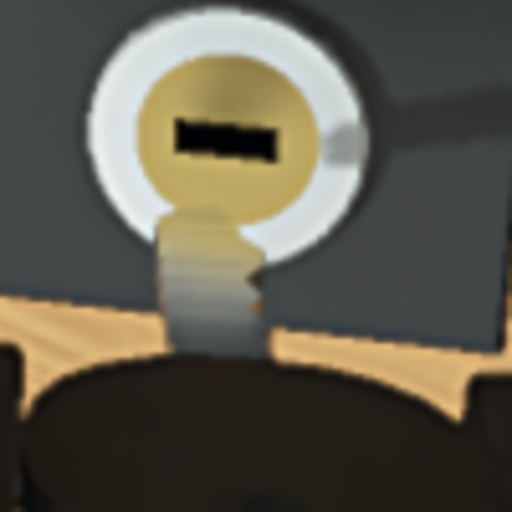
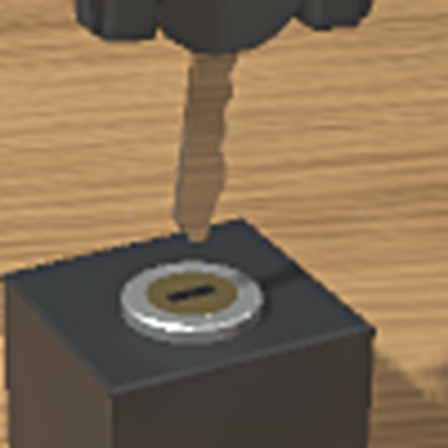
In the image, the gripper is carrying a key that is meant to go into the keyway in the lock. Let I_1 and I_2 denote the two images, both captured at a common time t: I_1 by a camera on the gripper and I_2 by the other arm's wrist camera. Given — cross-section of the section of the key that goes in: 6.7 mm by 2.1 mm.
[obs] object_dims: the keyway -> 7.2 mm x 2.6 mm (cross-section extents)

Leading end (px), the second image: (195, 238)
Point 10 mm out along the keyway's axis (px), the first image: (215, 193)
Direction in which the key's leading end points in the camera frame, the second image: [-0.04, 0.89, 0.45]
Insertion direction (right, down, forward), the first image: [0.22, -0.21, 0.95]
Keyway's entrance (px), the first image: (226, 140)
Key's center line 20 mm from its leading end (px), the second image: (212, 94)
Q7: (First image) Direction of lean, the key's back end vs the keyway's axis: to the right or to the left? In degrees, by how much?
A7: 8° right
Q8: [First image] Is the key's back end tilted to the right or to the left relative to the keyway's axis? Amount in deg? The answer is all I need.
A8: 8° right
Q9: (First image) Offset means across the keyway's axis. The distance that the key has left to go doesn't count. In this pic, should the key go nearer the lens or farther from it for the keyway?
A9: Nearer
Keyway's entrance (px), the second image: (191, 293)
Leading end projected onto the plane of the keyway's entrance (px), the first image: (215, 168)
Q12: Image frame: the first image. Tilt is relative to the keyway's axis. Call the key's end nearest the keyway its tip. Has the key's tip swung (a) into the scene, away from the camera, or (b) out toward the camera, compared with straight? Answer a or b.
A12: a
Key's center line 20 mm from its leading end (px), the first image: (227, 341)
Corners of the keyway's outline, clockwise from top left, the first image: (175, 117), (280, 128), (277, 163), (173, 152)
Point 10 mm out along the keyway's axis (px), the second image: (192, 228)
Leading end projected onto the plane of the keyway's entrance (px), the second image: (194, 301)
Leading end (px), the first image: (204, 220)
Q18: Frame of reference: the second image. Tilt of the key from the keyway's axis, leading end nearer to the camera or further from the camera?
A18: Nearer
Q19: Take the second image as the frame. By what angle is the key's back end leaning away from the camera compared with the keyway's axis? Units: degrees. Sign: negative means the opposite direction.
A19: 7
